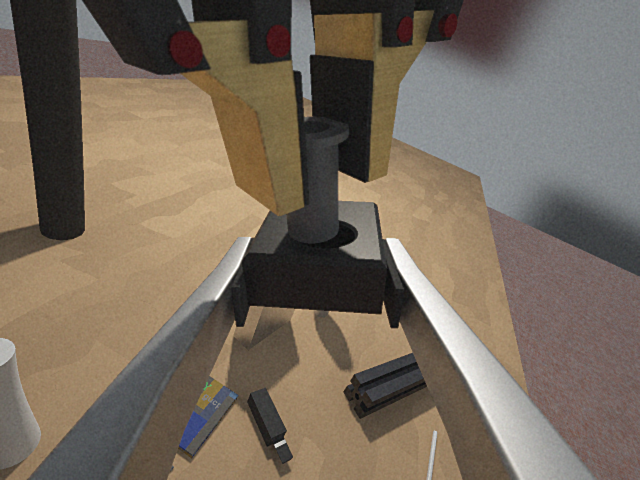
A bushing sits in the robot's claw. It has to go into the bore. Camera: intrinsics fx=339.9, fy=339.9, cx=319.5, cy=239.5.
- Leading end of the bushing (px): (313, 228)
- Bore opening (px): (325, 232)
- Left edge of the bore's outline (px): (295, 231)
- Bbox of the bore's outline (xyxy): [295, 219, 355, 246]
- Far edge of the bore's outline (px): (325, 219)
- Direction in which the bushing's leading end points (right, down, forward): [0.04, 0.83, 0.56]
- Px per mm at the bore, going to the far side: 1.5
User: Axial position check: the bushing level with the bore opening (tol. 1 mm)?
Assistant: Yes
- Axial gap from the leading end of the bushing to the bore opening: 1 mm
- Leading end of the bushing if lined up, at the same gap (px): (325, 229)
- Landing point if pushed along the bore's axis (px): (313, 231)
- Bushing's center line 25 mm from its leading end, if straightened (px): (313, 142)
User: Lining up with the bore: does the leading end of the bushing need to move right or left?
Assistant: Right
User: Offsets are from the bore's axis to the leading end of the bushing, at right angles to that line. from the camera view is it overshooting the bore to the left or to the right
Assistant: to the left
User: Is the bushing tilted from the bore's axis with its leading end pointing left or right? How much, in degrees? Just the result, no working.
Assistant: Right, 3 degrees
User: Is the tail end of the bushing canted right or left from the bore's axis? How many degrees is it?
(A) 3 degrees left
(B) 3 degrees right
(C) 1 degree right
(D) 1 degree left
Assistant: A
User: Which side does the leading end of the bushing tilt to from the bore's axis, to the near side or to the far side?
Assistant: Far side
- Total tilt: 6 degrees
